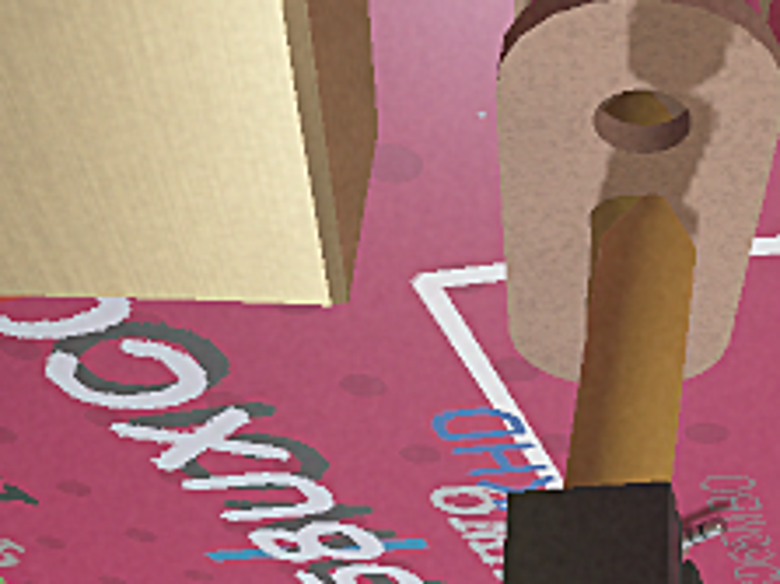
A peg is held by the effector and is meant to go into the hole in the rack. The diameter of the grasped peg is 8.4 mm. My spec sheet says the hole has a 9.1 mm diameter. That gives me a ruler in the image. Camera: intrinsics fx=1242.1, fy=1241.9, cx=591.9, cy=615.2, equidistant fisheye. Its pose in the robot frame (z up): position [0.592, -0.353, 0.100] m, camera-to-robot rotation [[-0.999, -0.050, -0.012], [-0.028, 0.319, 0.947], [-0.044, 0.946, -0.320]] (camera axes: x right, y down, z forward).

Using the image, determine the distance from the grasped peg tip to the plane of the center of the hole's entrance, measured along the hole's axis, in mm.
9 mm

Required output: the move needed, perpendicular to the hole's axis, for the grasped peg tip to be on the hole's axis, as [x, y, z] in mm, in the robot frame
[1.3, -0.9, 0.0]

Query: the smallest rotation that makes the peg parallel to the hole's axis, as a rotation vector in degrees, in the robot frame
[1, -5, 0]

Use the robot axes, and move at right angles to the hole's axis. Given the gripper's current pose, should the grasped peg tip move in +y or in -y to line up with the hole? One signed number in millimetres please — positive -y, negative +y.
1

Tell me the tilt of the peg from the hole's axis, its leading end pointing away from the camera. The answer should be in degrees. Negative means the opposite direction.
-1

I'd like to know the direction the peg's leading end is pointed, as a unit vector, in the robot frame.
[-0.08, -0.02, -1.00]

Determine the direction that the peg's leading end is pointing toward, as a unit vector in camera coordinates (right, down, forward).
[0.12, -0.94, 0.31]

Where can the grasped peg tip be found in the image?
(653, 203)

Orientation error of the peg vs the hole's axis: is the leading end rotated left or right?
right

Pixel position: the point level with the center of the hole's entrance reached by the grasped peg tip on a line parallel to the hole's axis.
(655, 129)

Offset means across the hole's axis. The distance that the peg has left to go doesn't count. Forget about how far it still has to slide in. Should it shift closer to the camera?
Yes

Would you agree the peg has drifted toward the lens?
No

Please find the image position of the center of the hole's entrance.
(642, 122)

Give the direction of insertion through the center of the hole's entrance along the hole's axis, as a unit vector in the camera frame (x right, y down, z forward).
[0.04, -0.95, 0.32]
